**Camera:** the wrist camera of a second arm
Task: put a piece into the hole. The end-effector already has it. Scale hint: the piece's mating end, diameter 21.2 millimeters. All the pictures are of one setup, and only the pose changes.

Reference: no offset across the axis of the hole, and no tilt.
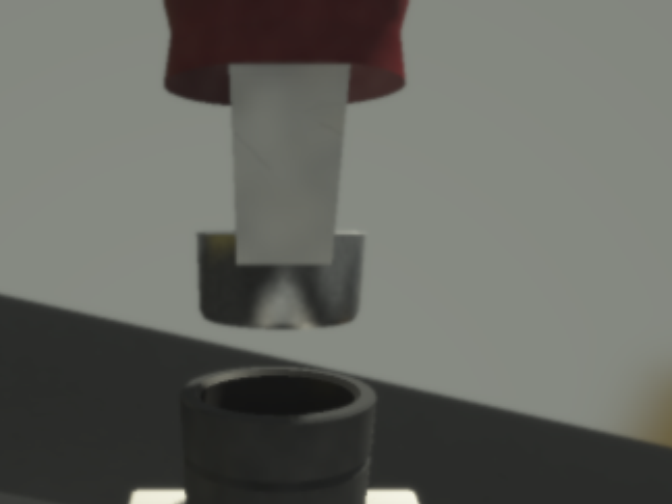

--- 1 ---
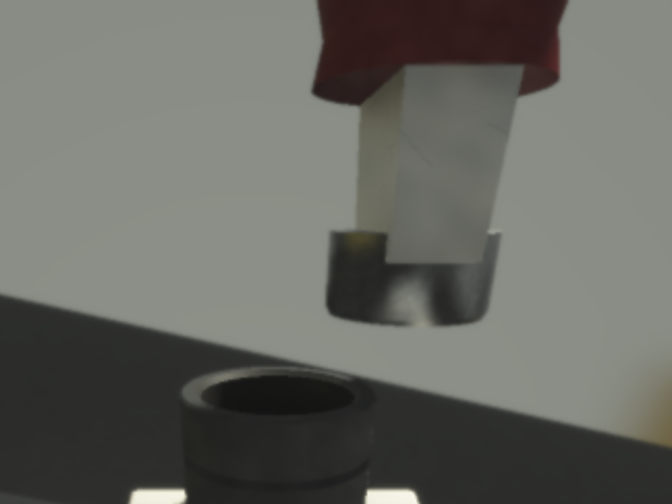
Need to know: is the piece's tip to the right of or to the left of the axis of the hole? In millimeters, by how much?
Right, 16.6 mm
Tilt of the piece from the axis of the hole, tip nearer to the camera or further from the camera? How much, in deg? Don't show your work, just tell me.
0°
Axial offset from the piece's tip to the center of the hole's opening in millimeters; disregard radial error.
10.2 mm

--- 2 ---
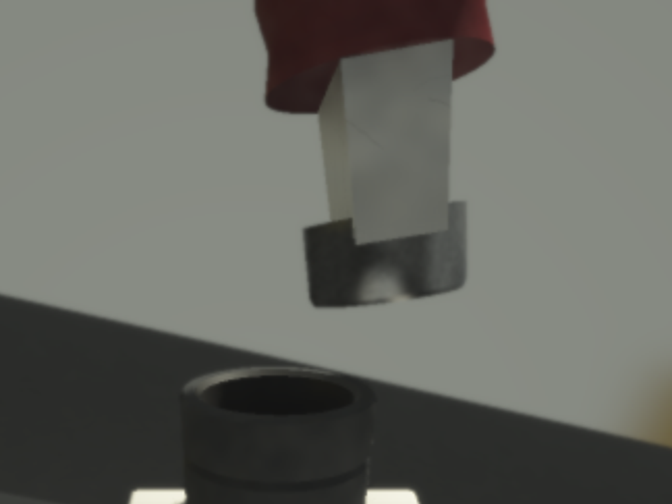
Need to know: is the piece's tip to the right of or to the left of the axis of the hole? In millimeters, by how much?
Right, 14.3 mm
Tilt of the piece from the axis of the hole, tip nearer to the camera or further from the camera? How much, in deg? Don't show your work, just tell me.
Nearer, 3°
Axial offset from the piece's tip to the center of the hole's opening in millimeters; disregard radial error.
12.0 mm
